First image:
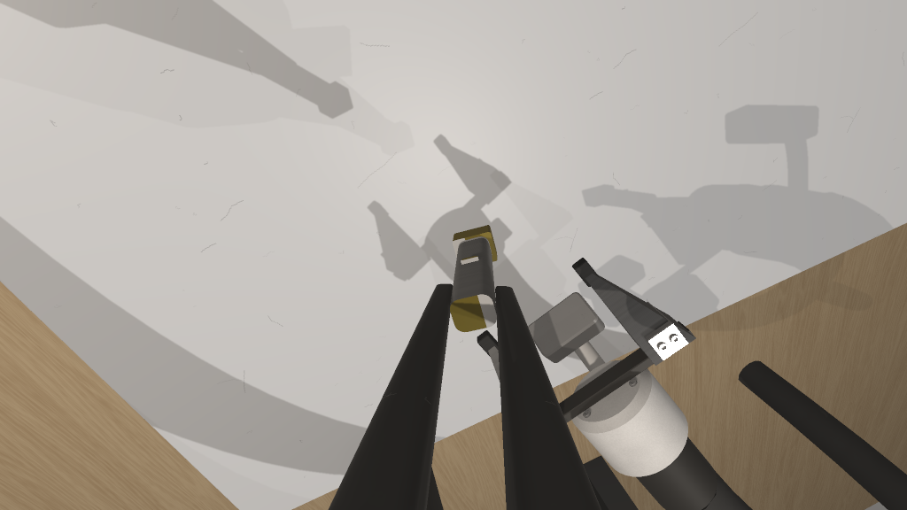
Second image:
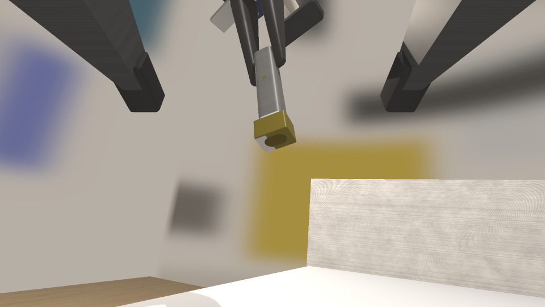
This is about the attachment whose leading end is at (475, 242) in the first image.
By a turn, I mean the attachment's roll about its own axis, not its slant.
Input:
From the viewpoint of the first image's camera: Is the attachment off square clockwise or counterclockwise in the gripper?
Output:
counterclockwise
